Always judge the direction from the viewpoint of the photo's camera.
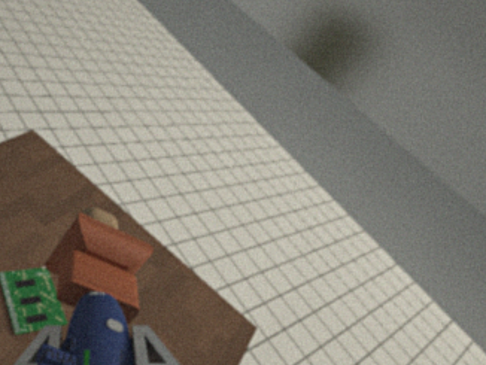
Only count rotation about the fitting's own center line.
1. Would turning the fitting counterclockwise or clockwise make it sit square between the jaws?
counterclockwise

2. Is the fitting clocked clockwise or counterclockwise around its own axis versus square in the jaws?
clockwise

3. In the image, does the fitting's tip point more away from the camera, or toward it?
away
